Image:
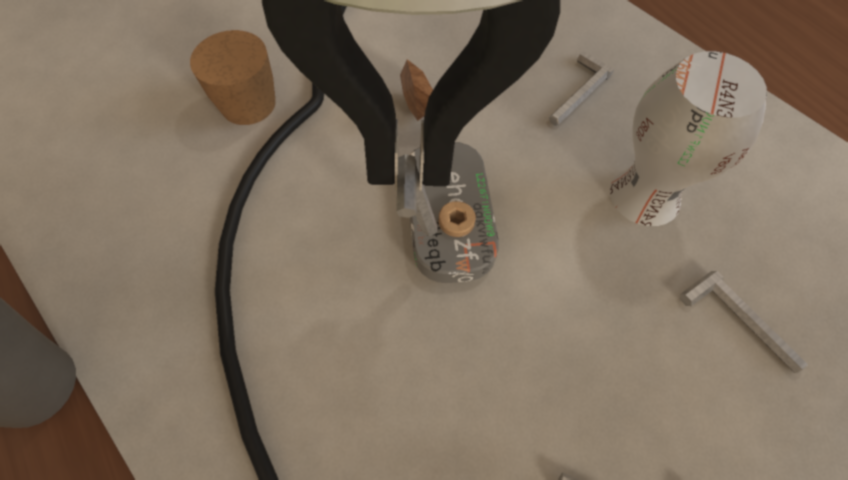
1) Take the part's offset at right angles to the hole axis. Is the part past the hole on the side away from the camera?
No
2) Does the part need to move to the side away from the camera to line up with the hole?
Yes
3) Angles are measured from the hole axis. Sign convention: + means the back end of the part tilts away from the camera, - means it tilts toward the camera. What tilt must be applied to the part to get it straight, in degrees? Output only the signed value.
+4
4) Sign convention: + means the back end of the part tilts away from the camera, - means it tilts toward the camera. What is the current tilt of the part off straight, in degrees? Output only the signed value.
-4
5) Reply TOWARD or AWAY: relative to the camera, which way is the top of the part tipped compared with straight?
TOWARD
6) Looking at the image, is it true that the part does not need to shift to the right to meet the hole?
No
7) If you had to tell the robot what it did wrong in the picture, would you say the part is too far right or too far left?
I'd say it's too far left.
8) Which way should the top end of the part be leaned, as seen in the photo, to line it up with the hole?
Right
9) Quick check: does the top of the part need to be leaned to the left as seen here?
No.
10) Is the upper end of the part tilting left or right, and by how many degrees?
Left, 9 degrees
